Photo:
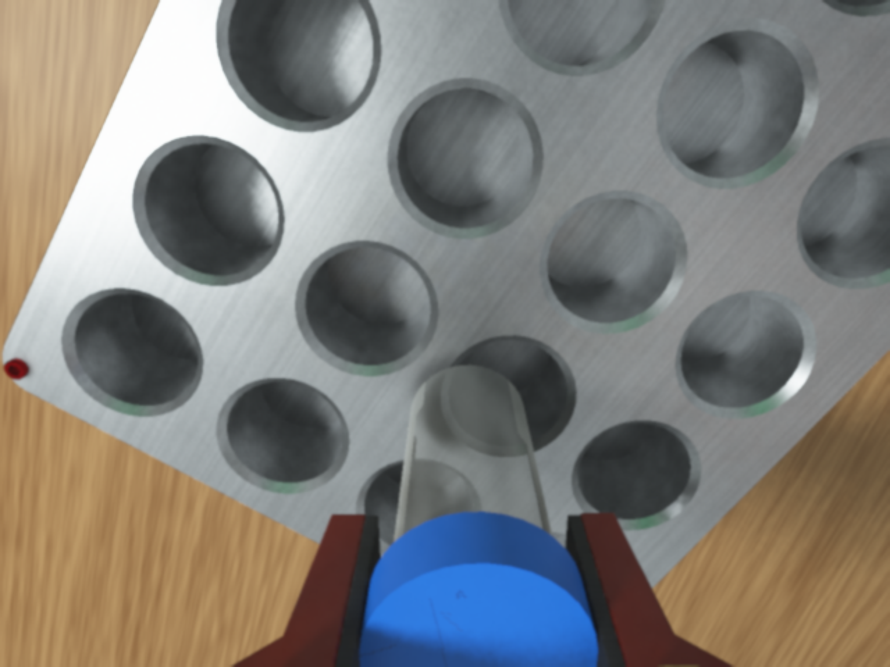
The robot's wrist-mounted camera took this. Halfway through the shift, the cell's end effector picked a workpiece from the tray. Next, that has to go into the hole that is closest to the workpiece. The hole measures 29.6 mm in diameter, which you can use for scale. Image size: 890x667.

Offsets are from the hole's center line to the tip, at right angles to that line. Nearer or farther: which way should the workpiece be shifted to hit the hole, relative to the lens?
Nearer
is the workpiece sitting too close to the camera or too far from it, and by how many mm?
too far from the camera, 1.6 mm
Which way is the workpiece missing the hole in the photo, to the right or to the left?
It's missing it to the left.
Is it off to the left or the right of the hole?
left
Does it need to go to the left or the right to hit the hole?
right
